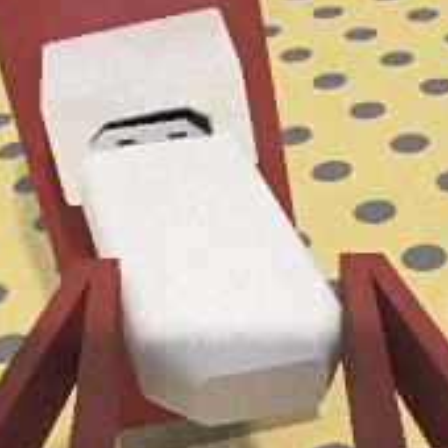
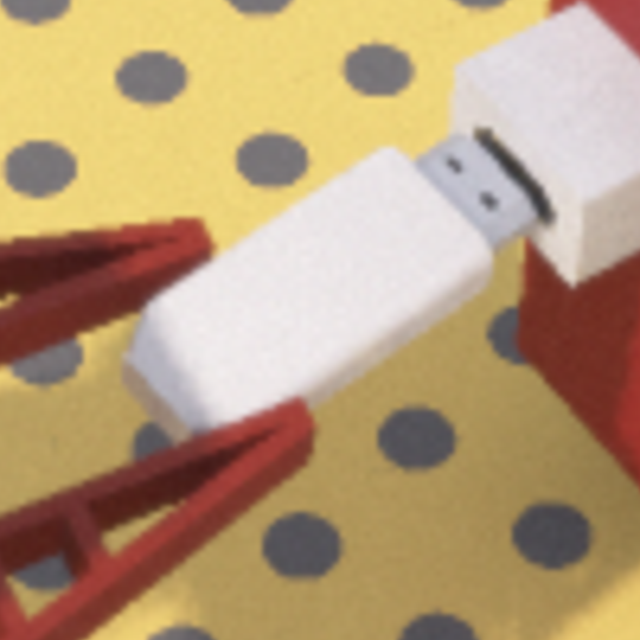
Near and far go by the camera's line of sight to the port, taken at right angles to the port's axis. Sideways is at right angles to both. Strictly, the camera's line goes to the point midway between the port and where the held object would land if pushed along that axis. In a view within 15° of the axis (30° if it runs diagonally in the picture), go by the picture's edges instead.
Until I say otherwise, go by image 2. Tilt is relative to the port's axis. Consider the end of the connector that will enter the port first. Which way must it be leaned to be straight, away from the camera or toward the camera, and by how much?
Toward the camera, 4°
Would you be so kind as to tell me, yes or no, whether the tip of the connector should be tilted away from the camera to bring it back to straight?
No
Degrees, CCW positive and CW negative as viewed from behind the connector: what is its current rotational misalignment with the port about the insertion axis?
-9°
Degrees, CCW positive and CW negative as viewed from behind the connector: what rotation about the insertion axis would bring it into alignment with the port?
9°
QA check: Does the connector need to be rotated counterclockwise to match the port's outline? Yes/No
Yes
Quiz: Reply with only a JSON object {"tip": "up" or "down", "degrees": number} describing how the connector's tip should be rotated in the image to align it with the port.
{"tip": "down", "degrees": 6}
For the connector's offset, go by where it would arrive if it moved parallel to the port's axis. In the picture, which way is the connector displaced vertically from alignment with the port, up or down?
Up
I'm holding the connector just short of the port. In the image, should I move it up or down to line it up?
down
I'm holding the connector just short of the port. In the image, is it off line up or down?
up
